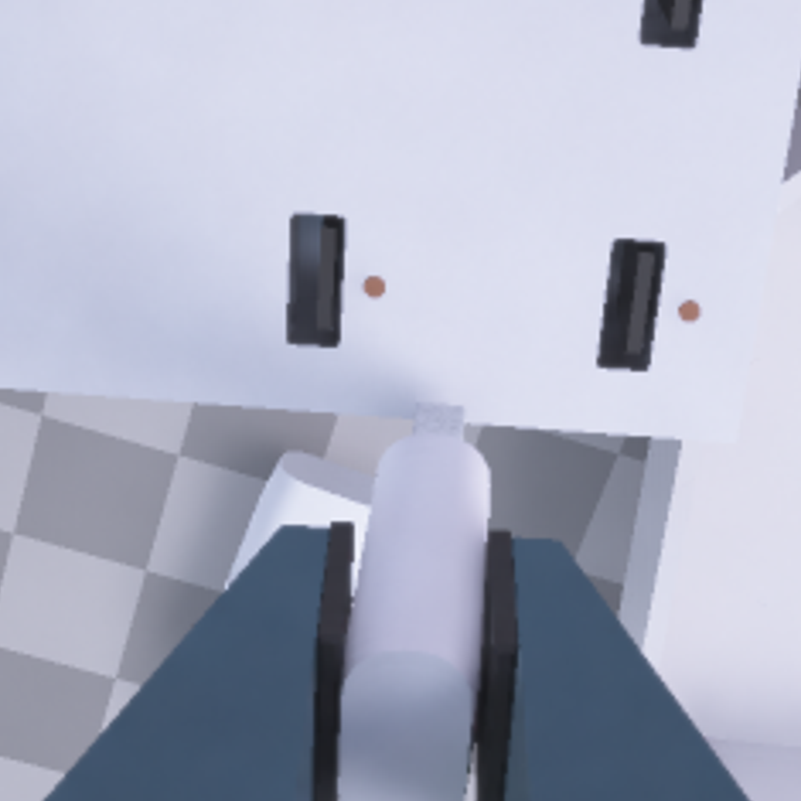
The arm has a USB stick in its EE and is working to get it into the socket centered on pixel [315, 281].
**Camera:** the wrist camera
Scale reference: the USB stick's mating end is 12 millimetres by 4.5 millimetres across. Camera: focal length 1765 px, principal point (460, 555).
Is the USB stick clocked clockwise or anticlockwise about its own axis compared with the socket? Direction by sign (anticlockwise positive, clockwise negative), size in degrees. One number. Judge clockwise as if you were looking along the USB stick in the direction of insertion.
1
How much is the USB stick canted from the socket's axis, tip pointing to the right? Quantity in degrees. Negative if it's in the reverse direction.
2
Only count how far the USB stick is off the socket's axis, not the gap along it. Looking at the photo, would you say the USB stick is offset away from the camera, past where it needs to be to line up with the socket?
Yes
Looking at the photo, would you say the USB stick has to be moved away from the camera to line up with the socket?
No
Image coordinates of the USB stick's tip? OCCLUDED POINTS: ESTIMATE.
(437, 462)
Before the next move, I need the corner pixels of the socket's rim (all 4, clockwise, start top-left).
(290, 211), (347, 216), (339, 348), (285, 344)
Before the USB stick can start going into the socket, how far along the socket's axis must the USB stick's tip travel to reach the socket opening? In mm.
2.0 mm
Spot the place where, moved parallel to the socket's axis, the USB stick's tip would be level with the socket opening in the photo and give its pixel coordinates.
(437, 453)
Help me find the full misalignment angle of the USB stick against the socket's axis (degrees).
2 degrees
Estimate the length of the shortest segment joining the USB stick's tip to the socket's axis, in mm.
20.1 mm
